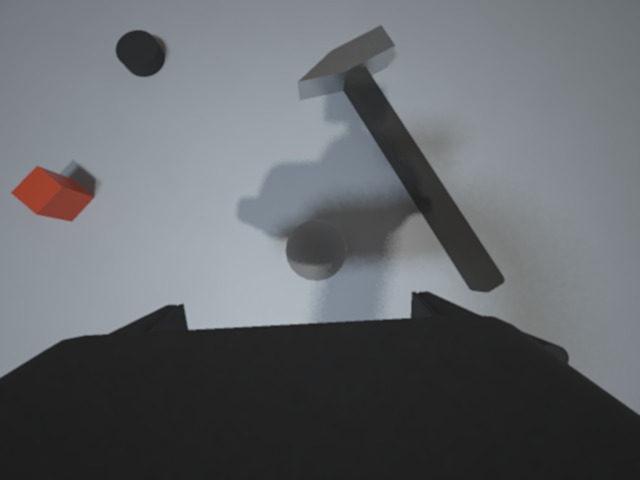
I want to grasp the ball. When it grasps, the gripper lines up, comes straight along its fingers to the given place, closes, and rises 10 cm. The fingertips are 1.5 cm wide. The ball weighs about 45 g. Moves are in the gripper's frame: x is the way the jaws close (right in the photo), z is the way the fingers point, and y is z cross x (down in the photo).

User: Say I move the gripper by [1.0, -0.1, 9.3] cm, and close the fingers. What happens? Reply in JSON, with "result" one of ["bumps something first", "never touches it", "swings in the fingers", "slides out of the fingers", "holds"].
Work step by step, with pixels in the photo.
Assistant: Open fingertips: [254, 257] and [380, 251]
Their height above the table: 3.2 cm
Way in: clear.
The fingers overlap it by 1.9 cm from their tips.
Width at the pads: 4.9 cm
Once gripped, the pads press on it about 20° from head-on.
Weight: about 45 g
Center of mass: [316, 250]
The pads can hold that.
Answer: {"result": "holds"}

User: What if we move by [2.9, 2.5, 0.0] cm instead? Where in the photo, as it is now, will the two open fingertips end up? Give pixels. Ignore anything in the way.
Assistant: [254, 359] and [466, 347]

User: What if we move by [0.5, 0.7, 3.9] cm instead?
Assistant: [227, 294] and [394, 285]
